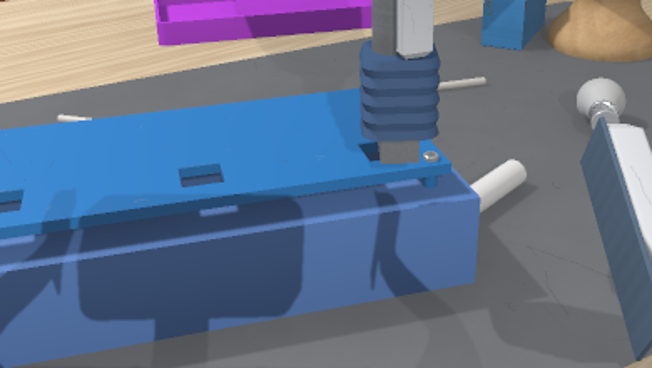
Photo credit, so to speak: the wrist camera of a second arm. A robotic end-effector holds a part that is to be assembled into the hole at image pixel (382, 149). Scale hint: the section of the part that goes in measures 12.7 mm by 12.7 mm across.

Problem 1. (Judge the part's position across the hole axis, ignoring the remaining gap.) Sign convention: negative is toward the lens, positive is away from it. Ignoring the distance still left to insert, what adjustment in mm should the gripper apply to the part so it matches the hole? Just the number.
23
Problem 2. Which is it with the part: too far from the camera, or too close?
Too close to the camera, 23 mm.
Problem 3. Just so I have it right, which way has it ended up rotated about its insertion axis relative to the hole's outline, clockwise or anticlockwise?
Clockwise
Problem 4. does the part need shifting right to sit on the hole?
no
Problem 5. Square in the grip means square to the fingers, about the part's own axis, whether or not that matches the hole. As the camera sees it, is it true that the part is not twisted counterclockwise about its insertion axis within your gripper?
Yes
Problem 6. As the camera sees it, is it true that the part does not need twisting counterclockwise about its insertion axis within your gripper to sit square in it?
No
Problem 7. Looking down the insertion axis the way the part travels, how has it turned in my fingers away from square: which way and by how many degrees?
Clockwise, 19 degrees
